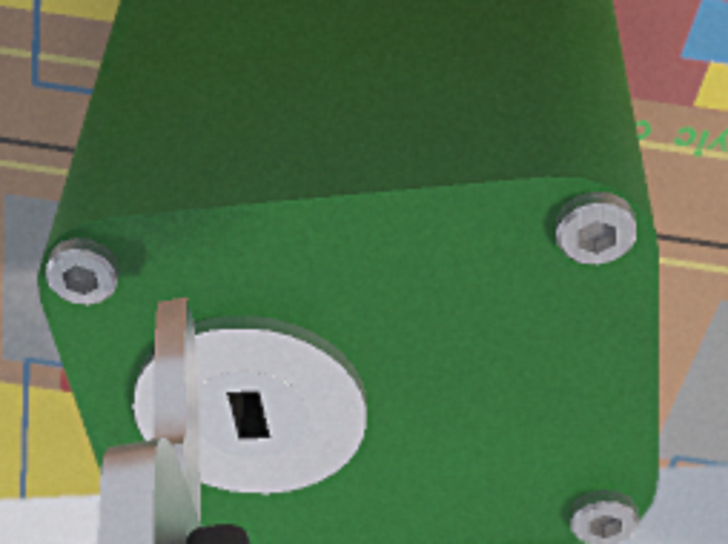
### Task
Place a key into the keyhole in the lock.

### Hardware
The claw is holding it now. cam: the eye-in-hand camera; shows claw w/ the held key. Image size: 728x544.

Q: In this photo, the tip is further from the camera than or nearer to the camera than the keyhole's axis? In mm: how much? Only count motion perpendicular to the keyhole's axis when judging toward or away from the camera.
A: 18.5 mm nearer

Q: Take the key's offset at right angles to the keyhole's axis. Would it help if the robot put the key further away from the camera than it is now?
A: Yes

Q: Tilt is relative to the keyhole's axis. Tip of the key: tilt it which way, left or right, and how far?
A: 7° to the right

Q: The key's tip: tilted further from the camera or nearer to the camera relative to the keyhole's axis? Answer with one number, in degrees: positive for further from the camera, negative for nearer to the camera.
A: 2
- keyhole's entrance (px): (248, 415)
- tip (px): (174, 307)
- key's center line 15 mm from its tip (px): (174, 426)
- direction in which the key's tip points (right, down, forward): [0.00, -0.66, 0.75]
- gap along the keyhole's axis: 6.3 mm
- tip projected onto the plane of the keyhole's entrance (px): (183, 263)
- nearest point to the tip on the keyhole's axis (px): (243, 460)
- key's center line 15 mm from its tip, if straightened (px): (152, 427)
